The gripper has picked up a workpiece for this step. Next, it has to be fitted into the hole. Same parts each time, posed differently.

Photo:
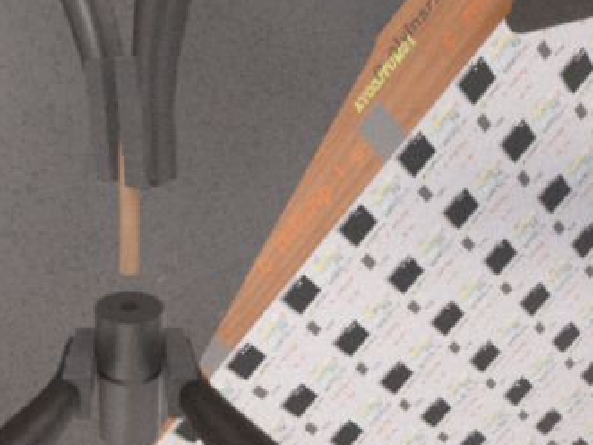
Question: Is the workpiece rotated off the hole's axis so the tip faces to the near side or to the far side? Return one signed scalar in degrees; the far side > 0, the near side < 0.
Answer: -2
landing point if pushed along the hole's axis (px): (129, 306)
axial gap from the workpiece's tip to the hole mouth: 10 mm

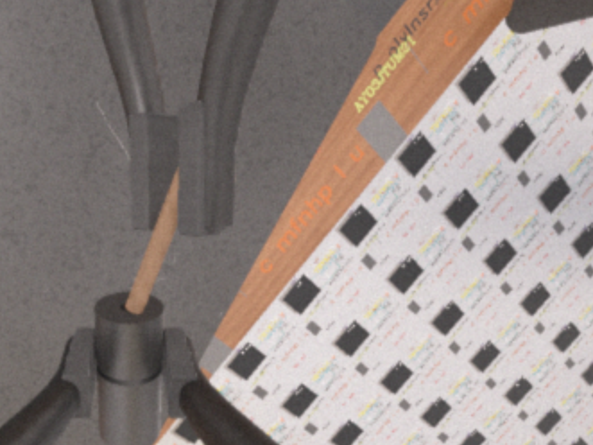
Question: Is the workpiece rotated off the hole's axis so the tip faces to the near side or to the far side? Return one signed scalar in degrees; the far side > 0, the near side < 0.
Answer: 4
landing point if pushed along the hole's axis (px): (134, 311)
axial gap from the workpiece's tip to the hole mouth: 1 mm

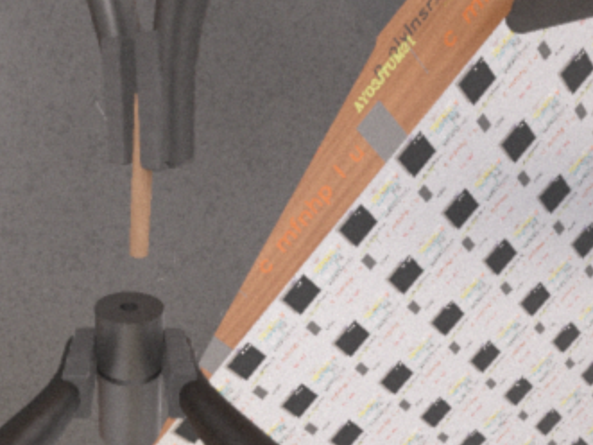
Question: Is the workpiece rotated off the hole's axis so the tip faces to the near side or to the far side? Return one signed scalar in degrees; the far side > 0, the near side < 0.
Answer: 2
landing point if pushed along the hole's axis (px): (138, 303)
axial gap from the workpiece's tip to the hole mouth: 14 mm

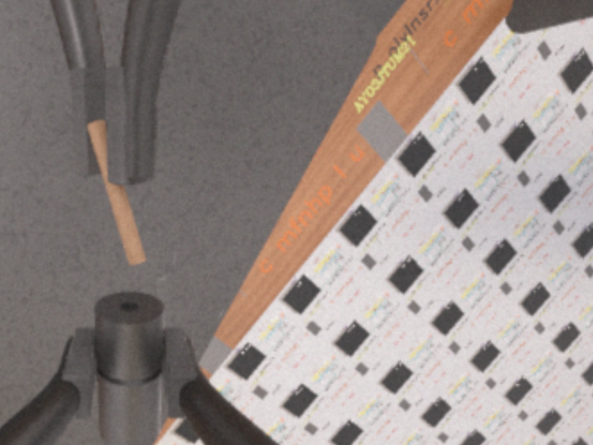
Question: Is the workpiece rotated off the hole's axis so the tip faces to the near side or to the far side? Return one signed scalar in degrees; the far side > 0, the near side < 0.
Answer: -13
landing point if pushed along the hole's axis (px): (137, 294)
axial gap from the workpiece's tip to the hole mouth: 10 mm

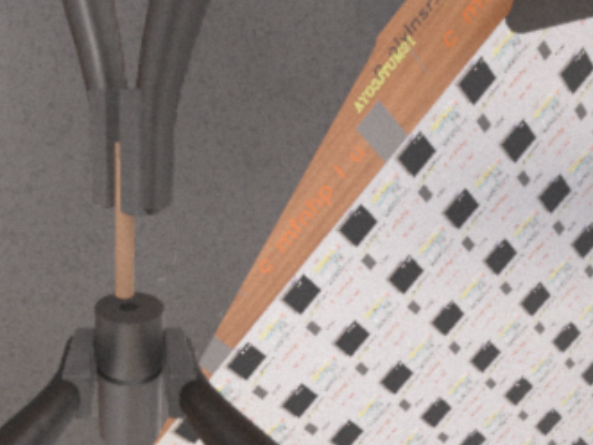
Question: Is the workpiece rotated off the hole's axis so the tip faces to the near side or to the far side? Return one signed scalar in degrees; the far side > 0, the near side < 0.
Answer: -2
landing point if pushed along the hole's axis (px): (124, 307)
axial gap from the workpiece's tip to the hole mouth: 4 mm

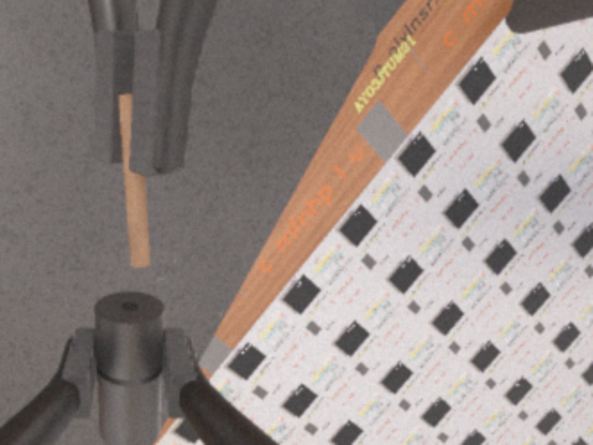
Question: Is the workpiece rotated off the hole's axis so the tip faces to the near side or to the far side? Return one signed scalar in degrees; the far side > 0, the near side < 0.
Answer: -4
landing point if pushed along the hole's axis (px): (140, 315)
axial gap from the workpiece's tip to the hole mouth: 14 mm

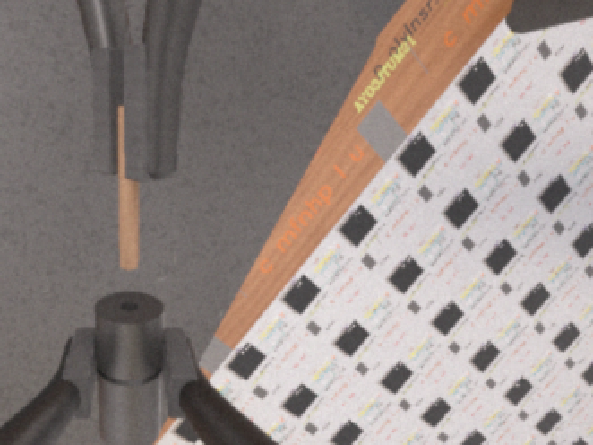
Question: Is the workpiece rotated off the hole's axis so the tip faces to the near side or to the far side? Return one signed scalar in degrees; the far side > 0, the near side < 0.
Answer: 0
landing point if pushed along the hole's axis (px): (129, 306)
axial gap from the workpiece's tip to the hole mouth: 12 mm

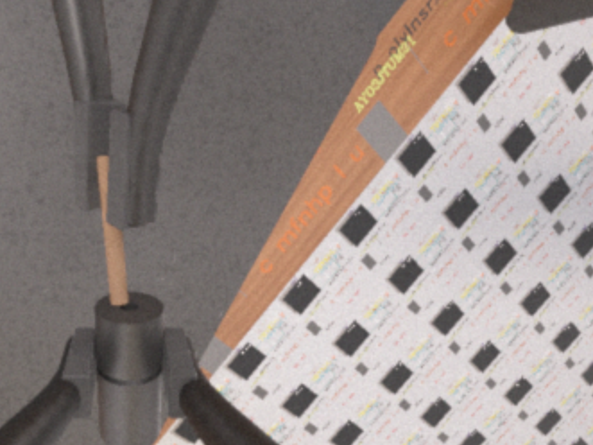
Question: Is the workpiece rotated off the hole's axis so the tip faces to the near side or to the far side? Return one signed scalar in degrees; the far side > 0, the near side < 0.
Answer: -9
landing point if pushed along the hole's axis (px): (119, 304)
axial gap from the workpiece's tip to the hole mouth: 1 mm
